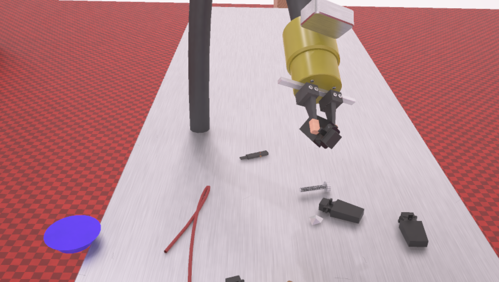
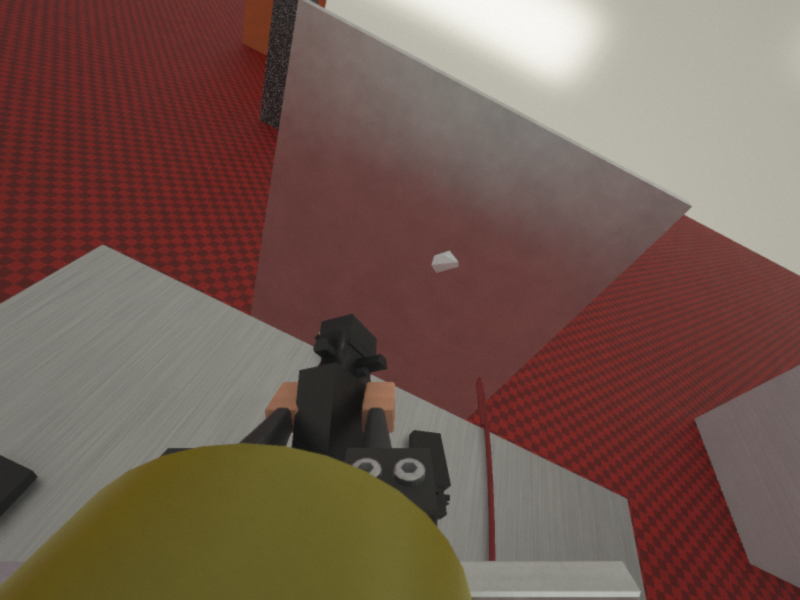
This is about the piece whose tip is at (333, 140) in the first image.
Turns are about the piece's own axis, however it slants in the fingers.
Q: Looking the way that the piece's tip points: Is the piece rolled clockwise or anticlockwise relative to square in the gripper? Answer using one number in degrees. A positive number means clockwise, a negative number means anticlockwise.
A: -24
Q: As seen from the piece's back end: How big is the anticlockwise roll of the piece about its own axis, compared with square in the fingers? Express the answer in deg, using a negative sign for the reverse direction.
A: 24
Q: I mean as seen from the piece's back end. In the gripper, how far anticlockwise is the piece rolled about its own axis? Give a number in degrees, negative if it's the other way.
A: 24
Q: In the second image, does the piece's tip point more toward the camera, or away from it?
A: away
